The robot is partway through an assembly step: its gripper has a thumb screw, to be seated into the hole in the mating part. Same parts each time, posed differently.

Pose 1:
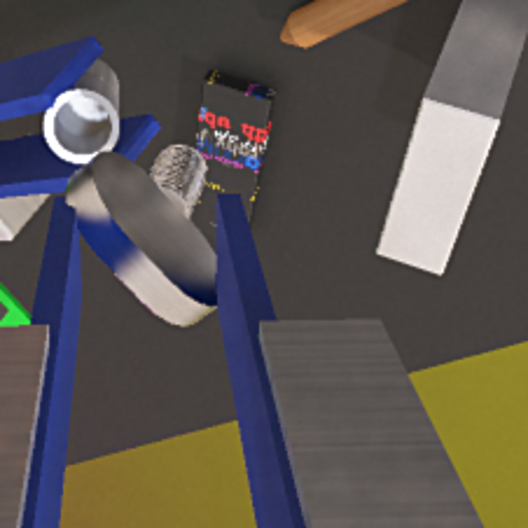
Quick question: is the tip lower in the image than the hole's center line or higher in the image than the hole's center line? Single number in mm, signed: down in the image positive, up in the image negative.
7.4

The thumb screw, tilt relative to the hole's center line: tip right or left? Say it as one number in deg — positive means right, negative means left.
13

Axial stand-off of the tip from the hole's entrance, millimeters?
Hard to tell from nearly end-on: about 0 to 9 mm. A side view would help.

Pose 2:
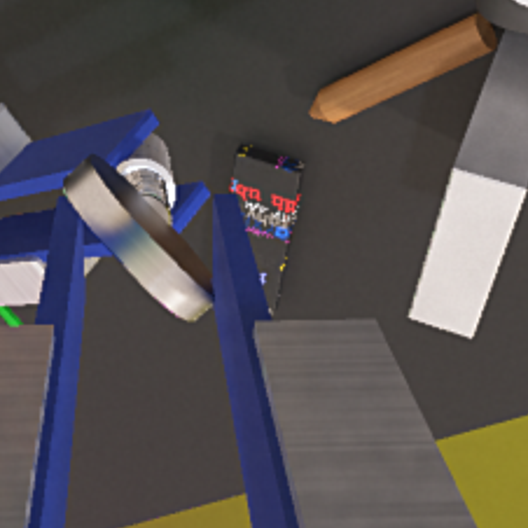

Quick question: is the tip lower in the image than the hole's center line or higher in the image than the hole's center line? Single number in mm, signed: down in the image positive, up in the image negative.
-2.3

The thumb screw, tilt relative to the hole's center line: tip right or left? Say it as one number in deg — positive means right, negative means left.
1

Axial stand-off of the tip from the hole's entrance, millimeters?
Hard to tell from nearly end-on: about 0 to 18 mm. A side view would help.

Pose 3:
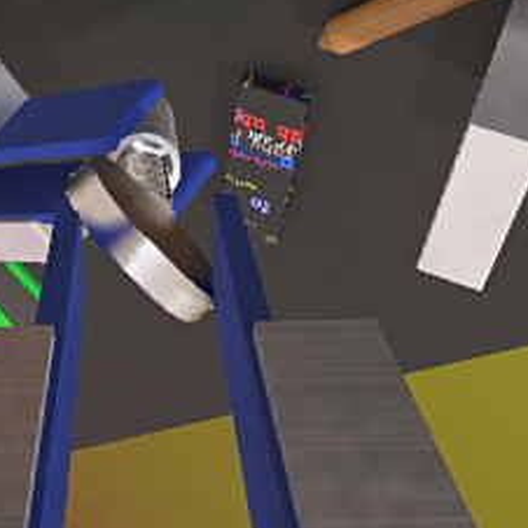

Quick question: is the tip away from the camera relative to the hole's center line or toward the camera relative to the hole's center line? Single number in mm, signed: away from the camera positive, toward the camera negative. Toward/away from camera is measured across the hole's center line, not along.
0.3

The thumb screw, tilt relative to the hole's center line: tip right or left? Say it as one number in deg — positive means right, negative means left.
0

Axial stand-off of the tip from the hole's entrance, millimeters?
3.1 mm

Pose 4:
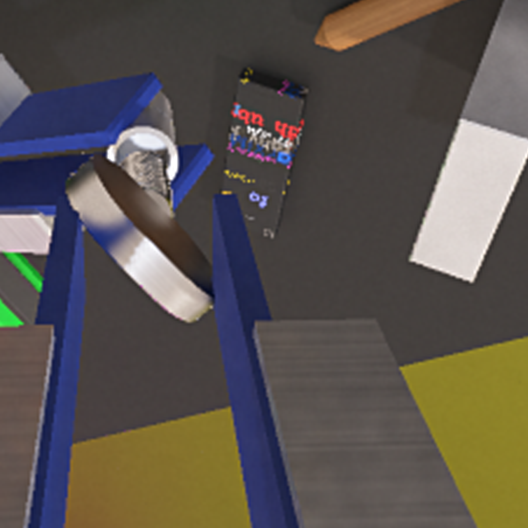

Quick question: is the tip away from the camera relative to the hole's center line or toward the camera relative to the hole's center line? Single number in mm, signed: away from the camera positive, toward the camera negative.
-0.5

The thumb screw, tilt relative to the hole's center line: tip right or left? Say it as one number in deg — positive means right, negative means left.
0

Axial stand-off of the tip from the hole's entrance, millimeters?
10.0 mm

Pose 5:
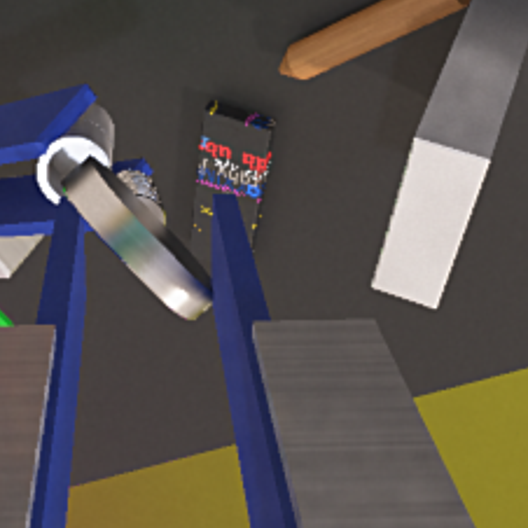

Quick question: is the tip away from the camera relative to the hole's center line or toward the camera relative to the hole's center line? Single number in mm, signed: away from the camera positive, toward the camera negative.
2.4

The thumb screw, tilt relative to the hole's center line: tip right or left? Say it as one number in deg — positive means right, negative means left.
-2

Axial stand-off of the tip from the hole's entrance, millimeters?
2.9 mm
